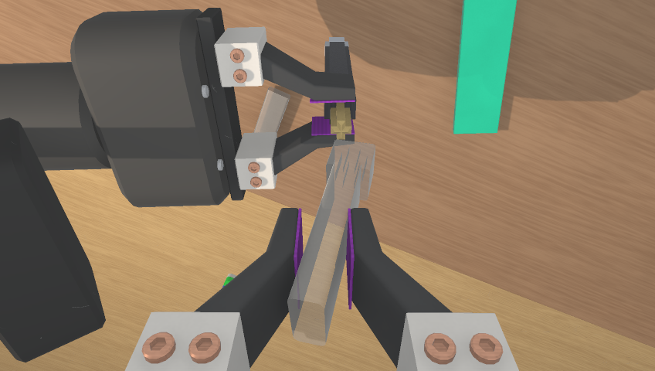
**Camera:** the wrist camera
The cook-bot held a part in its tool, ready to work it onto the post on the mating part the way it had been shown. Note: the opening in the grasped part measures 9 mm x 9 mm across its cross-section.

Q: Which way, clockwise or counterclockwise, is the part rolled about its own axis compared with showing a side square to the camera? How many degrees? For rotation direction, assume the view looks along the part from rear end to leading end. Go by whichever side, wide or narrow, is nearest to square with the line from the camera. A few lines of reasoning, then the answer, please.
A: Across its leading end, its midline runs from (334, 154) to (374, 159)
Square to the camera, that would run from (335, 151) to (374, 162)
So it's rolled about 10° counterclockwise
So: counterclockwise, 10 degrees
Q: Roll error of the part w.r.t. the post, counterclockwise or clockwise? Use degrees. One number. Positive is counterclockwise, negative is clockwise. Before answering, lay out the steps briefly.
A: Across its leading end, its midline runs from (334, 154) to (374, 159)
Matched to the post, that would run from (334, 154) to (374, 159)
So it's rolled about 0°
So: 0
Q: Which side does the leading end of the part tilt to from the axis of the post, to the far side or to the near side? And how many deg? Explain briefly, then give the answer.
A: If it were straight, the part would be seen about 31° from end-on
It's seen about 40° from end-on
Its rear end leans 40 - 31 = 9° to the far side, so its leading end points to the near side
So: near side, 9 degrees
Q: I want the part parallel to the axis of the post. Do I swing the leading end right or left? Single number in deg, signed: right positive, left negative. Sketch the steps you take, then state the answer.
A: Leading end at (354, 157)
50 mm back along its center line: (321, 273)
If it were straight, that would be at (365, 257)
The difference has a component of 45.2 px left
At about 3.84 px/mm, that's 45.2 / 3.84 = 11.8 mm
Its rear end leans asin(11.8 / 50) = 14° that way, so its leading end points right
So: -14
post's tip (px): (341, 131)
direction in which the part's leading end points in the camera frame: [0.22, -0.67, 0.71]
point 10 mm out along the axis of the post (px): (341, 143)
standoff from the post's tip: 24.4 mm
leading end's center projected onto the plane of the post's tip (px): (351, 126)
